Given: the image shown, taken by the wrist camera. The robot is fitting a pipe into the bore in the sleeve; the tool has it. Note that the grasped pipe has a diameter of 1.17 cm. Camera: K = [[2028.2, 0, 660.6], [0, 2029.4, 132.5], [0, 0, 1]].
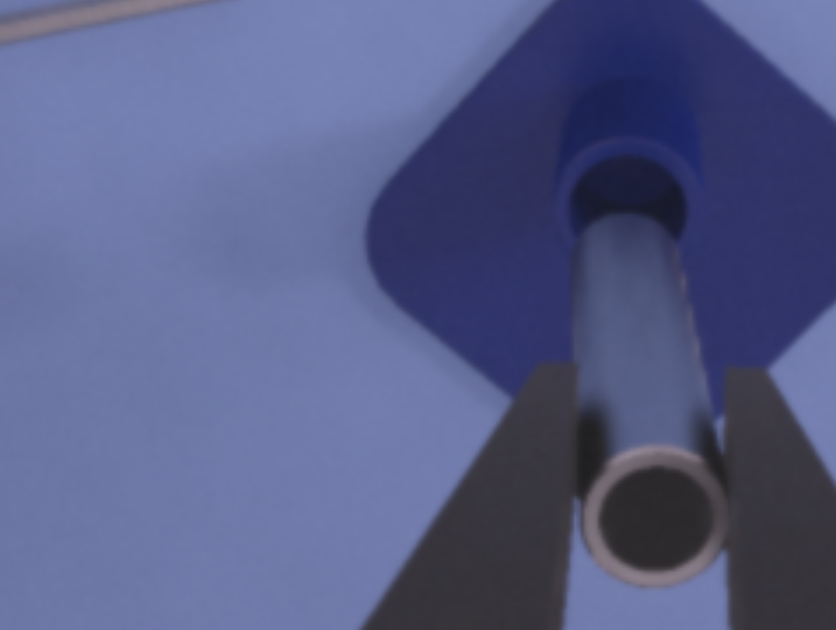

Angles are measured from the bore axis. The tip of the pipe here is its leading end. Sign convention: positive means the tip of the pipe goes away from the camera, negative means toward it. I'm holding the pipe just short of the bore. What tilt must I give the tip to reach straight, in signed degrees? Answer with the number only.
-4
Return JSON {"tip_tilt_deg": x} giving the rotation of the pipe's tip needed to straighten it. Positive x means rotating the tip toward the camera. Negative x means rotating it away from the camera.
{"tip_tilt_deg": 4}
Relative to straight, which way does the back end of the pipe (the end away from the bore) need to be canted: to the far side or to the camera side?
Far side
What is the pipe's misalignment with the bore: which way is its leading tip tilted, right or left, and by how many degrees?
Left, 3 degrees
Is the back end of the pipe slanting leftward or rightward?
It slants rightward.
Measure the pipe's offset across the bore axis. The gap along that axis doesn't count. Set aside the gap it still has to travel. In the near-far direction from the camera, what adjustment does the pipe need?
Move it nearer the camera.
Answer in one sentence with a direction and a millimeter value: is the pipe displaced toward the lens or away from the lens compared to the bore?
It is displaced 1.1 mm away from the lens.
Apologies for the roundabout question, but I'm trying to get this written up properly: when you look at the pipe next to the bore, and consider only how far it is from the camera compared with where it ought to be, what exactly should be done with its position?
Move it closer to the camera
